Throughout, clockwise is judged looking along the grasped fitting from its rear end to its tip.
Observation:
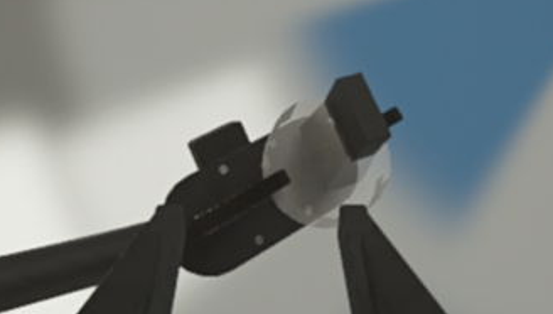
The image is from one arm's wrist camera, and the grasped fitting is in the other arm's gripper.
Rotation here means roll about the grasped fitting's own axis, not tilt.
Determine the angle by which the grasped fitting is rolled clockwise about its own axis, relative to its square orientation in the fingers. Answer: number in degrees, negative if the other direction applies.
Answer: -11.1
